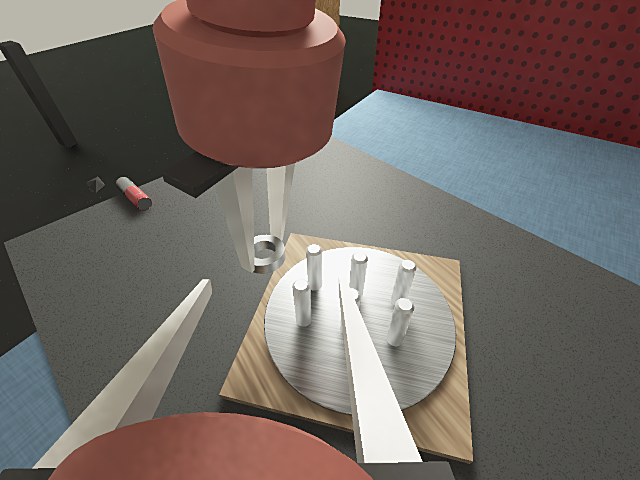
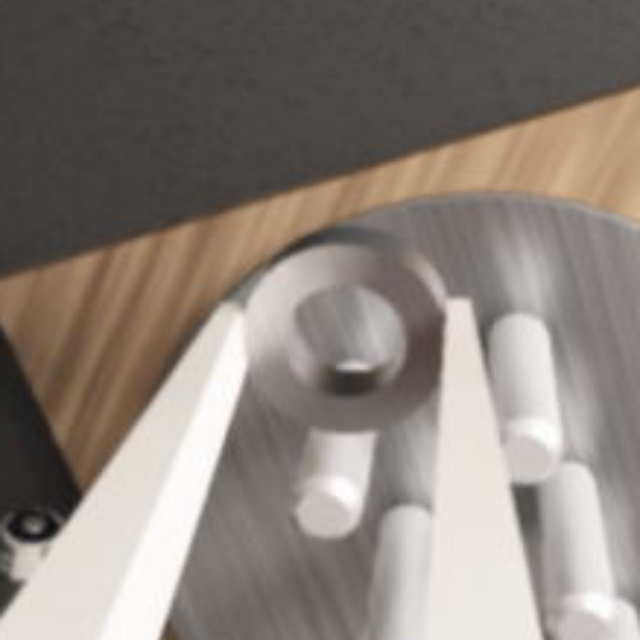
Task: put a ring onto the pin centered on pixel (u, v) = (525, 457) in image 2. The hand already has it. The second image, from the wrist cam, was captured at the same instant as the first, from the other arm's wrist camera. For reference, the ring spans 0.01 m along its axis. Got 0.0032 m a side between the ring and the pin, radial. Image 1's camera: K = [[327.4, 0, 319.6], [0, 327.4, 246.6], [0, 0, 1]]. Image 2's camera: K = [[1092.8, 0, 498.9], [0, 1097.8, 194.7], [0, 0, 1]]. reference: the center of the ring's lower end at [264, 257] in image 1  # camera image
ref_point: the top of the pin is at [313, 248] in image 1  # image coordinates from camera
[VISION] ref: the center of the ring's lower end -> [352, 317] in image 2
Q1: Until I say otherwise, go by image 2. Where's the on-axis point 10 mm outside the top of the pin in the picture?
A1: [527, 488]

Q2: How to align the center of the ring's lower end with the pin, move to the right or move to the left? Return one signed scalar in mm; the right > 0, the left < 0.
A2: 33

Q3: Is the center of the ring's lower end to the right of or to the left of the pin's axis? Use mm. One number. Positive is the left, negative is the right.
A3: 33

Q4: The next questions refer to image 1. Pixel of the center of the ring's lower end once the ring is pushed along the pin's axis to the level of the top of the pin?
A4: [264, 259]

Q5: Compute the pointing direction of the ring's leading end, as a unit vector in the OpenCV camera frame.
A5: [0.01, 0.70, 0.72]

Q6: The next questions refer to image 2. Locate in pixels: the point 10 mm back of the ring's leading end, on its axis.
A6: [344, 342]

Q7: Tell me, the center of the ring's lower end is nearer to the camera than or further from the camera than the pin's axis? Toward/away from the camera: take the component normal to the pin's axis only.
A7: nearer

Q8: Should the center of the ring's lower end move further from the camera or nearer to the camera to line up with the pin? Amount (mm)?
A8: 26 mm further

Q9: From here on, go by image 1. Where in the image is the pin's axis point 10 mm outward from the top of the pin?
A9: [313, 240]

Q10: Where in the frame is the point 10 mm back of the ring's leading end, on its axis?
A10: [263, 249]

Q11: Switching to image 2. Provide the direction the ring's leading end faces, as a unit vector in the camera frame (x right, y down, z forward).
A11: [-0.01, -0.30, 0.96]

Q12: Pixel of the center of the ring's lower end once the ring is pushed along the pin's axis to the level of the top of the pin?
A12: [352, 314]
